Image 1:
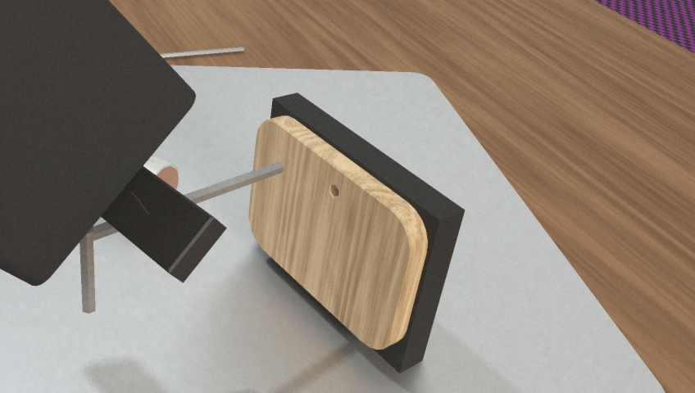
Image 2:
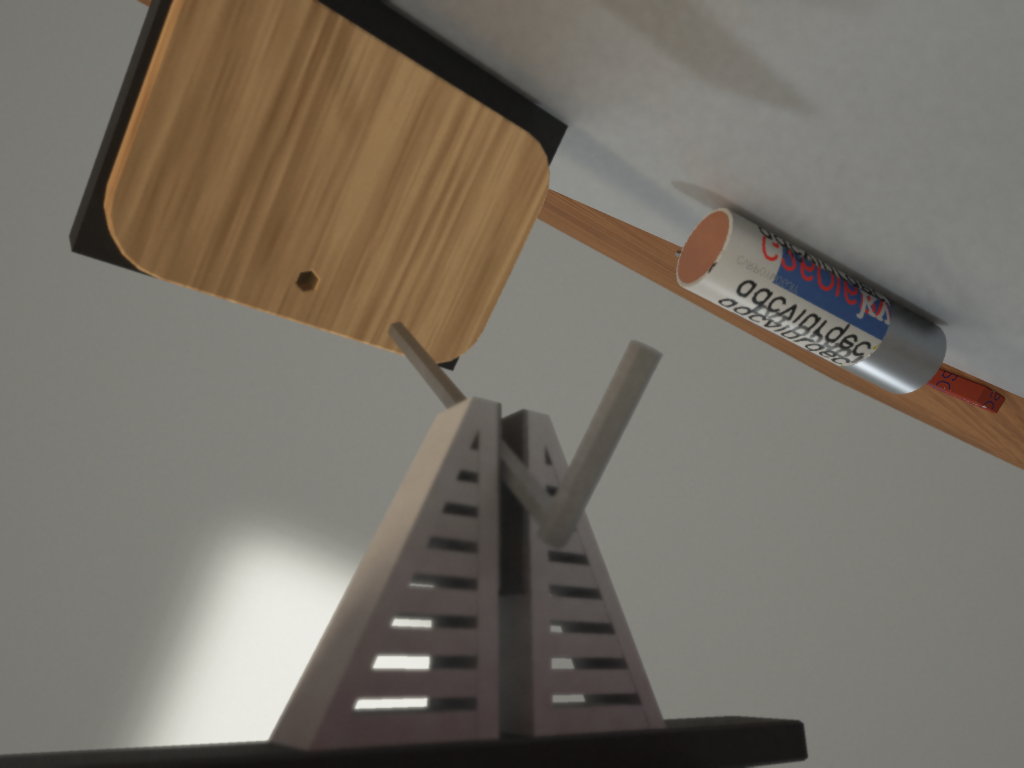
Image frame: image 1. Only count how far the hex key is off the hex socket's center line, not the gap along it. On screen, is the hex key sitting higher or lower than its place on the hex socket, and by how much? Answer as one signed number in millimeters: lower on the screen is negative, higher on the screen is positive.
+13 mm
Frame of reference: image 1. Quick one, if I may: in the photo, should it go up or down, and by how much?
Down, 13 mm
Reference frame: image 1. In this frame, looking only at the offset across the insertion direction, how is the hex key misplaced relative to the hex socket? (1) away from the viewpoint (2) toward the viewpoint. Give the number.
1
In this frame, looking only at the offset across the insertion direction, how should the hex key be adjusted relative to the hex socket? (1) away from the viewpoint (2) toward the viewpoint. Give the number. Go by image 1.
2
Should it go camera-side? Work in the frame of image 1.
Yes.
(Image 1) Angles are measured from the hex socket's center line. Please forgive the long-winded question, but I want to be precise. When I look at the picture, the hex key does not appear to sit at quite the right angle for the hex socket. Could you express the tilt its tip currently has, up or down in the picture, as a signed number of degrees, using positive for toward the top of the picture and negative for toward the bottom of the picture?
+3°
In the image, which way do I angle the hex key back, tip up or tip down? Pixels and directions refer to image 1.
Tip down
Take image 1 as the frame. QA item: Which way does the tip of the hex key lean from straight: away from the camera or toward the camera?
The tip leans 6° away from the camera.
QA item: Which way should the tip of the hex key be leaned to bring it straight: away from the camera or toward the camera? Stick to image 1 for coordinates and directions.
The tip should be leaned 6° toward the camera.
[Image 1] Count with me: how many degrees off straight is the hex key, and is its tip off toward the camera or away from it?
6 degrees, away from the camera.
